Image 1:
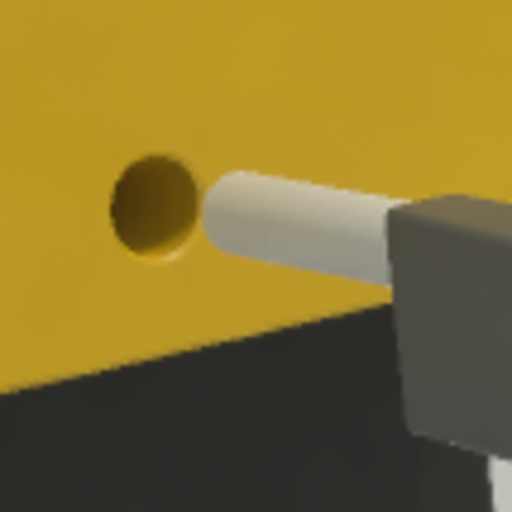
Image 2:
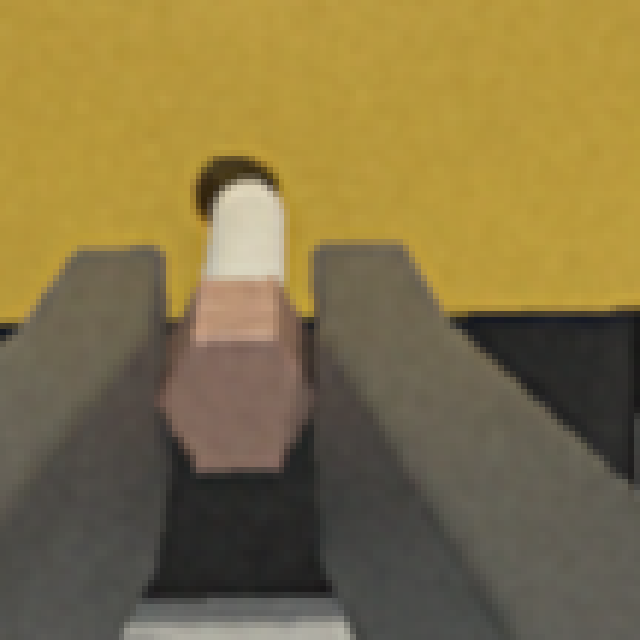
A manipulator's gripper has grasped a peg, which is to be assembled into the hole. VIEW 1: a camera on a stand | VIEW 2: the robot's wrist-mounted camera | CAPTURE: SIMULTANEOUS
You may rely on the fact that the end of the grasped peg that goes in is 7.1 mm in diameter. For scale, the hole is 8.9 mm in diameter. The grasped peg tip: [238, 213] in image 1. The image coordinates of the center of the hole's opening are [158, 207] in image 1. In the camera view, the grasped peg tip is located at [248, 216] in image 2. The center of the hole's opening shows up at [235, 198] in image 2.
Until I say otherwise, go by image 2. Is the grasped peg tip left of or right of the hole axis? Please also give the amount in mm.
right, 1.5 mm
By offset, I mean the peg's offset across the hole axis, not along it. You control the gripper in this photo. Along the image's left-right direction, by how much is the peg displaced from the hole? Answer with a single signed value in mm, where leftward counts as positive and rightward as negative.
-1.5 mm
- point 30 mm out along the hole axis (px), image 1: [349, 244]
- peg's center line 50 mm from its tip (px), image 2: [239, 359]
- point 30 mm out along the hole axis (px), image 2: [229, 267]
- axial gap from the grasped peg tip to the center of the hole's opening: 10.6 mm
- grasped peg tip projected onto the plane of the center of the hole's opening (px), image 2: [249, 194]
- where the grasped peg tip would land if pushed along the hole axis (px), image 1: [172, 200]
